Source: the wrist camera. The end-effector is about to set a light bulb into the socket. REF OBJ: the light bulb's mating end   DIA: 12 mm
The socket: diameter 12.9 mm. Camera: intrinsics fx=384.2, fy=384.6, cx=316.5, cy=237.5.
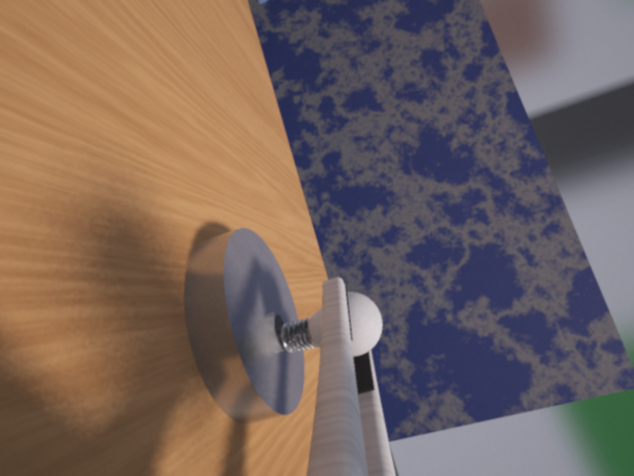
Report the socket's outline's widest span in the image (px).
33 px
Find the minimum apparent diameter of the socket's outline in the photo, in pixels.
11 px
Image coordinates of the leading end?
(287, 337)
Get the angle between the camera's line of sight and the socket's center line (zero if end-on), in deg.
71°
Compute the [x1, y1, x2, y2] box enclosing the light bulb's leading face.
[281, 323, 294, 352]
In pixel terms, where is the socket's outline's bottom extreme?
(284, 346)
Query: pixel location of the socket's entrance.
(280, 330)
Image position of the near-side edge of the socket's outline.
(275, 332)
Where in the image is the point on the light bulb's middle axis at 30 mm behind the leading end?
(359, 321)
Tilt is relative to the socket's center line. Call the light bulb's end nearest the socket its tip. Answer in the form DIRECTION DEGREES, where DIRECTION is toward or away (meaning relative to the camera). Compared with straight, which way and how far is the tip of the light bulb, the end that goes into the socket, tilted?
away 7
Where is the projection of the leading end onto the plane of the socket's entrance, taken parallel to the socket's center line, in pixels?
(283, 339)
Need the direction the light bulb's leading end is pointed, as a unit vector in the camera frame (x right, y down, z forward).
[-0.91, 0.28, 0.29]
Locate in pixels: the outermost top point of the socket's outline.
(276, 314)
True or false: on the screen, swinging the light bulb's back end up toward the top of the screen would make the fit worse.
False
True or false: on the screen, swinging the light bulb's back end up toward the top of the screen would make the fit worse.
False
